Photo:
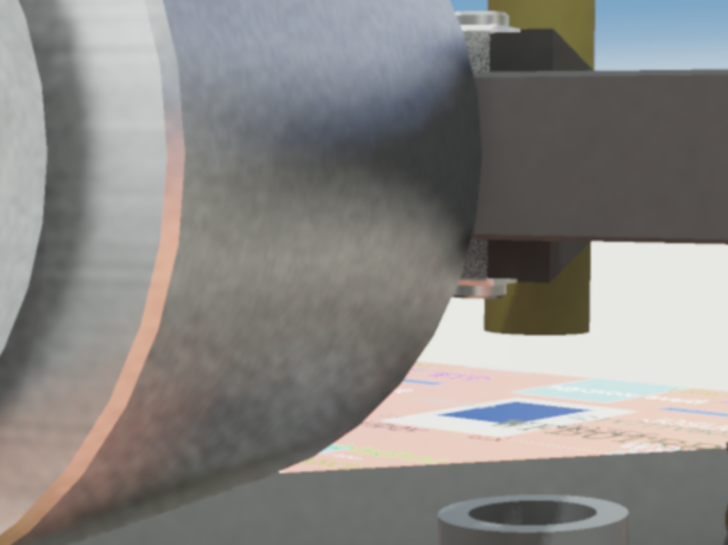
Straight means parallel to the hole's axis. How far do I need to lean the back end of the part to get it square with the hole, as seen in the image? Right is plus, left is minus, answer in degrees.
-2°
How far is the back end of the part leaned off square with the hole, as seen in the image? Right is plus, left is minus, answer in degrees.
2°
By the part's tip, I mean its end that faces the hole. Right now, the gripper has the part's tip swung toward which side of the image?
Left
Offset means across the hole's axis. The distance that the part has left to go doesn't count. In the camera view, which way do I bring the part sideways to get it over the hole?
To the left
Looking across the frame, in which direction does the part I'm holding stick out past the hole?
To the right.
